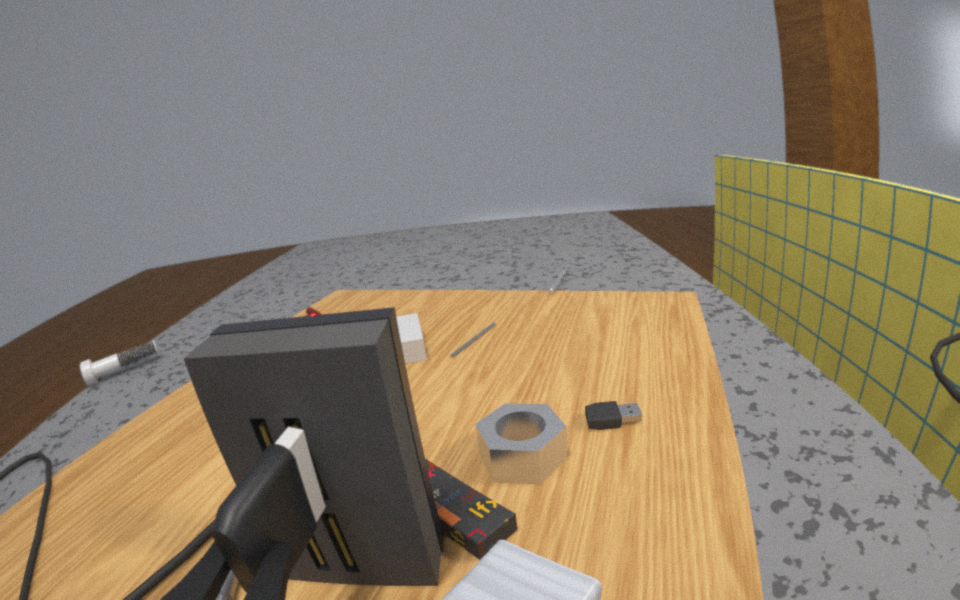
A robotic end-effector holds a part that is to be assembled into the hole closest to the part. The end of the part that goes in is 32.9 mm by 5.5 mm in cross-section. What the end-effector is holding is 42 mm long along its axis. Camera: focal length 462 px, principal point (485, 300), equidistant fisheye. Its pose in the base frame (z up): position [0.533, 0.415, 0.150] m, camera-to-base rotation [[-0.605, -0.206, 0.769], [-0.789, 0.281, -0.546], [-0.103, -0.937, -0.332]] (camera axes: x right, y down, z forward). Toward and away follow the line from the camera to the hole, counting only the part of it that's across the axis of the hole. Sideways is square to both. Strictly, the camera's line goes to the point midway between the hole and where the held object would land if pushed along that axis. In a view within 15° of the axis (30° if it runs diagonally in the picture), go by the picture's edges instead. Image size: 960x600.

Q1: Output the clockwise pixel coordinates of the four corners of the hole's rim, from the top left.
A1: (282, 418), (299, 417), (329, 500), (313, 500)
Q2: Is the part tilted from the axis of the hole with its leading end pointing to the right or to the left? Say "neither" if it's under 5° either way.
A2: right
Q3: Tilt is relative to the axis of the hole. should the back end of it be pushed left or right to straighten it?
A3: right
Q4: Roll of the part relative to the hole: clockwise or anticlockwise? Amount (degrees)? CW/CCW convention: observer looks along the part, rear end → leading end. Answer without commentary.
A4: 6° clockwise
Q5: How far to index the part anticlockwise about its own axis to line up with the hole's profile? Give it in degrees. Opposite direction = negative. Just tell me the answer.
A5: +6
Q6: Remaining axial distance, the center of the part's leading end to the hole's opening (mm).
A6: 1 mm
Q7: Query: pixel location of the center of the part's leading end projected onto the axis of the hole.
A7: (305, 464)
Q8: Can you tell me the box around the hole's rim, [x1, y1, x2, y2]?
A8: [282, 417, 329, 500]
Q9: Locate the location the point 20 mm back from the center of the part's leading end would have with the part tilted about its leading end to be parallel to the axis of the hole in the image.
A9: (286, 513)
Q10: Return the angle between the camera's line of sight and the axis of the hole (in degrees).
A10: 45
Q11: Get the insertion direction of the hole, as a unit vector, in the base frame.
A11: [0.80, -0.61, 0.00]
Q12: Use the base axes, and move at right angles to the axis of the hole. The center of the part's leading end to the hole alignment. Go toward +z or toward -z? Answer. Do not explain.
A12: +z
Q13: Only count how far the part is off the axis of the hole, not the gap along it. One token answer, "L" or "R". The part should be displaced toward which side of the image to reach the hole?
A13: L
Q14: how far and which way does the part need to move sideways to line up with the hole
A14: 1 mm left
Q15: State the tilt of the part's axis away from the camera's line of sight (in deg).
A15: 53
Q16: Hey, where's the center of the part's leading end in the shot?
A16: (307, 469)
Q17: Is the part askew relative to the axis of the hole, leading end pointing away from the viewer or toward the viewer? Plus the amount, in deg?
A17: 7° toward
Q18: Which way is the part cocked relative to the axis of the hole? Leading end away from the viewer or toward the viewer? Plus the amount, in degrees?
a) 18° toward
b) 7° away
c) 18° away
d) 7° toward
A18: d
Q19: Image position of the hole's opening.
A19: (306, 461)
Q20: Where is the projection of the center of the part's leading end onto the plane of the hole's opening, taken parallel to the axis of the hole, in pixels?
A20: (308, 467)
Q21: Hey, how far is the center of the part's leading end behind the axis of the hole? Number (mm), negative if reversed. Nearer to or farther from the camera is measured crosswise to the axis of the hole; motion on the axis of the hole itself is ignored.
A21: +2
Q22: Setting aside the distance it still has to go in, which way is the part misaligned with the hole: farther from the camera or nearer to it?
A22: Farther
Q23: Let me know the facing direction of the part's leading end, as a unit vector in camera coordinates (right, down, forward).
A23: [0.16, -0.37, 0.92]
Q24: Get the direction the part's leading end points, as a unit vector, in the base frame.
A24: [0.68, -0.73, 0.02]
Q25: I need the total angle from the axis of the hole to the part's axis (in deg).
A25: 10
